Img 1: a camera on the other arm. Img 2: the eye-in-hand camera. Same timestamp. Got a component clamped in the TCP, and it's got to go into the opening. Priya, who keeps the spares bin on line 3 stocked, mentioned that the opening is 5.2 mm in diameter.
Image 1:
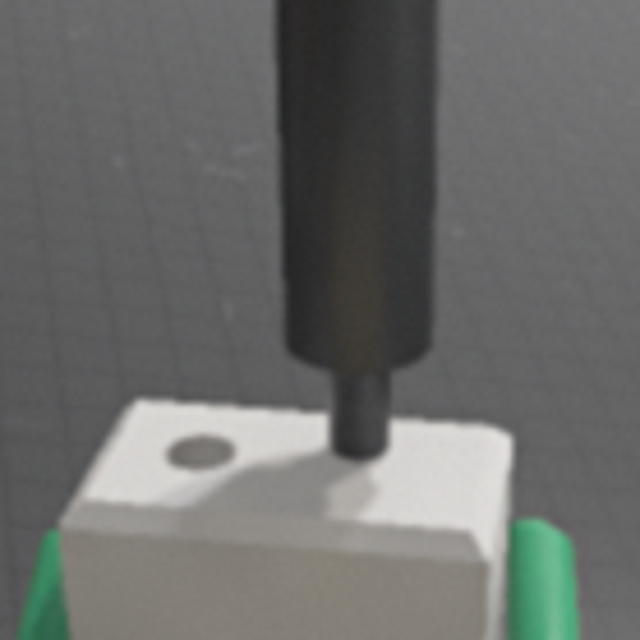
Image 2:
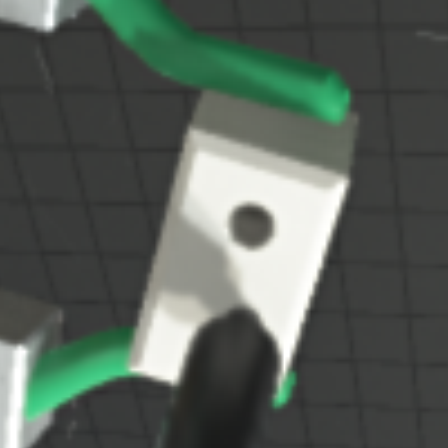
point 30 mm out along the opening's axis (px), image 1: (173, 30)
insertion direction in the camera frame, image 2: [0.10, -0.59, 0.80]
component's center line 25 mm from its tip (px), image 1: (357, 106)
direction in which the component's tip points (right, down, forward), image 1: [-0.02, 0.84, 0.54]
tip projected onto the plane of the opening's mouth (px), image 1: (359, 448)
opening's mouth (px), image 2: (250, 226)
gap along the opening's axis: 0.1 mm
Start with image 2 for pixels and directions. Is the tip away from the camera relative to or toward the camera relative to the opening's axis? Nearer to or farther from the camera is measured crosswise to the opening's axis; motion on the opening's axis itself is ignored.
away
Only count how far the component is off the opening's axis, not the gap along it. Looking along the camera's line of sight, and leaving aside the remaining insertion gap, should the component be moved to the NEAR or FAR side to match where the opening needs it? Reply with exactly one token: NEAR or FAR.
NEAR
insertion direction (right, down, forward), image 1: [-0.02, 0.84, 0.54]
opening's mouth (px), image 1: (199, 452)
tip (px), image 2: (243, 324)
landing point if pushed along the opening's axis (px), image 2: (243, 323)
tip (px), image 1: (359, 447)
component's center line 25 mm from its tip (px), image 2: (214, 438)
